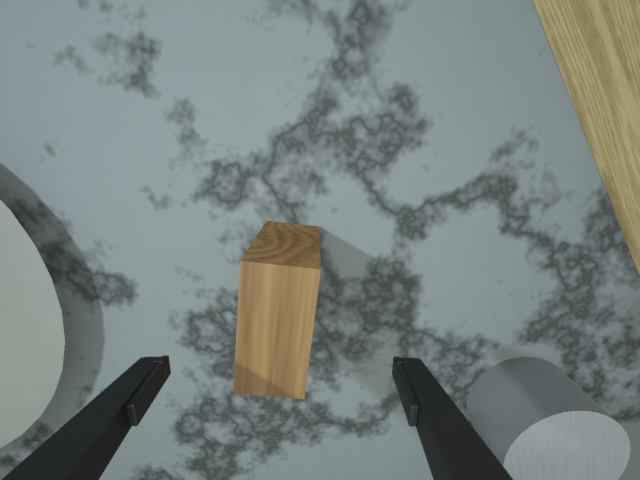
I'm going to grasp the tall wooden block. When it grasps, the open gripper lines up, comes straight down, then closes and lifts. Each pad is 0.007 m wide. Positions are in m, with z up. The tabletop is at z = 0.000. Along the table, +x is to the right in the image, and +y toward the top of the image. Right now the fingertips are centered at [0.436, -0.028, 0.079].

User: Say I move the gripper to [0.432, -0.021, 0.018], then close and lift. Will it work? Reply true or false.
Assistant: true

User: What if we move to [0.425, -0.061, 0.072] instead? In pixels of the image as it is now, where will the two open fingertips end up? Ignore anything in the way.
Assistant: [160, 425] and [356, 425]
